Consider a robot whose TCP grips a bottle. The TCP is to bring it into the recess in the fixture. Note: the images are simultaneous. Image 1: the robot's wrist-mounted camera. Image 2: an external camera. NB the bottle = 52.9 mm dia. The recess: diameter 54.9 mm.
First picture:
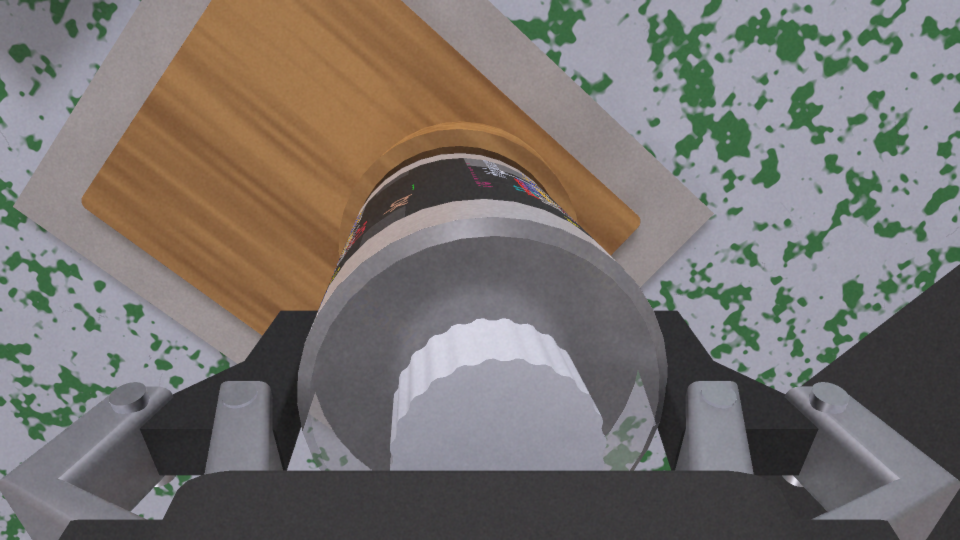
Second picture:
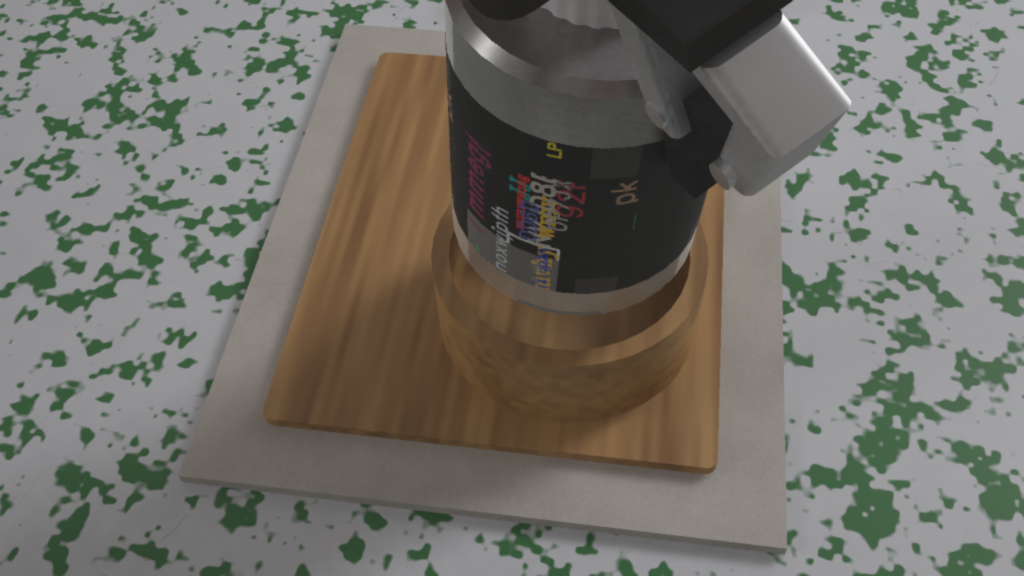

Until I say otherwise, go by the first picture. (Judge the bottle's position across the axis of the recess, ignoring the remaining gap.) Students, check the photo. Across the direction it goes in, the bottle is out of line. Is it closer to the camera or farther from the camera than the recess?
Closer
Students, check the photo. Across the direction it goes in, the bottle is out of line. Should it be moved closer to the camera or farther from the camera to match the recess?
Farther
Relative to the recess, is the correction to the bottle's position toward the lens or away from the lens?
Away from the lens
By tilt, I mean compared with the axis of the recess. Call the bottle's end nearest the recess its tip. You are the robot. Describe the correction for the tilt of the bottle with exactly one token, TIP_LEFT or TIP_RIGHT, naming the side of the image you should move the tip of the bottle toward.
TIP_RIGHT
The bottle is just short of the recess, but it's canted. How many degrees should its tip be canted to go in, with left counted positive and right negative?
-5°
